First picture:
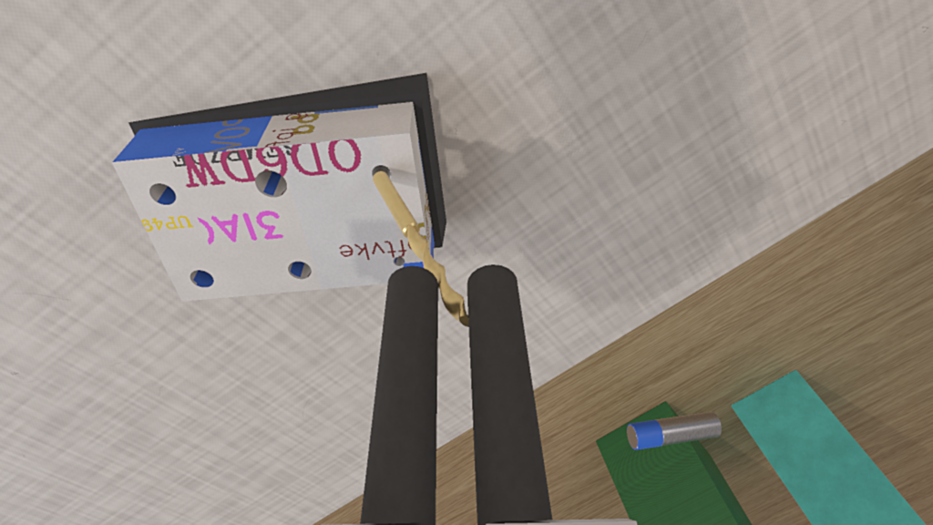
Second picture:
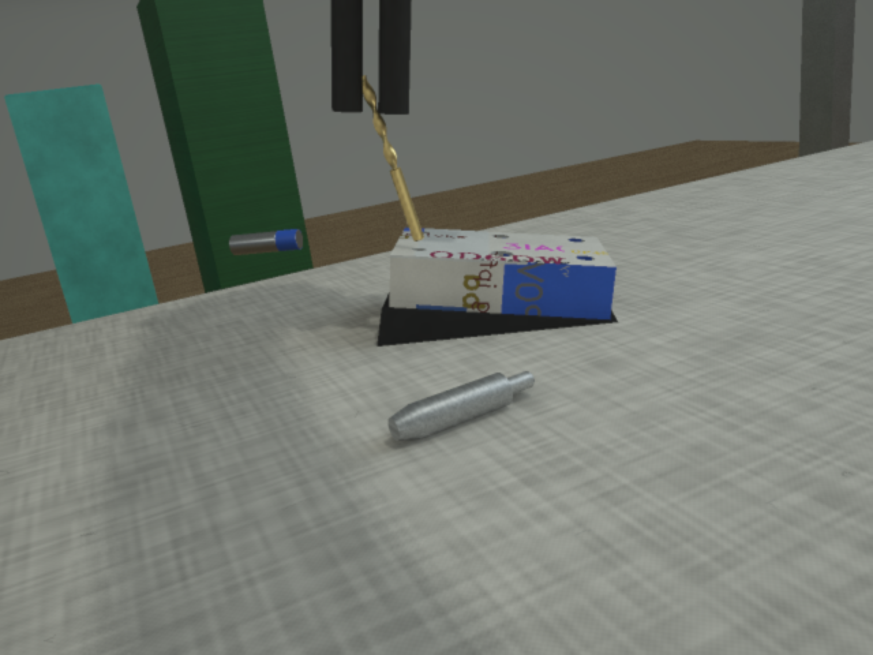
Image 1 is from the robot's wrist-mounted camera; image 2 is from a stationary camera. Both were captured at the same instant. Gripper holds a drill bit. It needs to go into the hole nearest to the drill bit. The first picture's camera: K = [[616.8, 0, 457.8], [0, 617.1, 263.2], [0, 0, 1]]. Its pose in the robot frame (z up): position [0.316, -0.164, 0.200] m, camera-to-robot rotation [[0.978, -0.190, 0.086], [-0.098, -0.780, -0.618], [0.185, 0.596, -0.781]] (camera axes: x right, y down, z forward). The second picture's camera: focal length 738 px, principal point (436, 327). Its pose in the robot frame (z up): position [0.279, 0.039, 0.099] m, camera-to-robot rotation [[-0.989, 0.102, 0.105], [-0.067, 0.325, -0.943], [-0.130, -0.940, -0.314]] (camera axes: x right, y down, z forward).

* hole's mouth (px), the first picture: (381, 173)
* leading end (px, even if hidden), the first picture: (379, 177)
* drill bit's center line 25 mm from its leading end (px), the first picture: (406, 222)
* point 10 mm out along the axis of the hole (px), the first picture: (378, 191)
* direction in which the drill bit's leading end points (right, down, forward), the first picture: [-0.37, -0.57, 0.73]
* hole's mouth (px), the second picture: (419, 249)
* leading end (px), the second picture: (419, 239)
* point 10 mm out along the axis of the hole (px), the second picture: (419, 225)
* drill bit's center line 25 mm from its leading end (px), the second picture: (398, 180)
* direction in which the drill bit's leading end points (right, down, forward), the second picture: [0.32, 0.91, 0.26]
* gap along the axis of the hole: 4.1 mm
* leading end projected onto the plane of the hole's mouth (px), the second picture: (418, 249)
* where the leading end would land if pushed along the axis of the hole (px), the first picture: (380, 170)
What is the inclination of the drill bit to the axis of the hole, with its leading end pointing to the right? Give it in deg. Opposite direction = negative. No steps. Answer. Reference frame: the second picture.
21
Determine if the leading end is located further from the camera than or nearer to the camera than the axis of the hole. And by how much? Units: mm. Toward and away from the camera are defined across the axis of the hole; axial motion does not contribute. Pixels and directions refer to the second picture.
0.9 mm nearer
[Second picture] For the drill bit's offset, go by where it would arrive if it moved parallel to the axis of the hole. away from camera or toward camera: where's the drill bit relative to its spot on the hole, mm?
toward camera, 0.9 mm
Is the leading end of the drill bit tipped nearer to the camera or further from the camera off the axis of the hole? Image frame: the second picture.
nearer
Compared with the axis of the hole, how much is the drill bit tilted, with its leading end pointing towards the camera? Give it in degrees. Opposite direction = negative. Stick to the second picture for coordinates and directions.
3
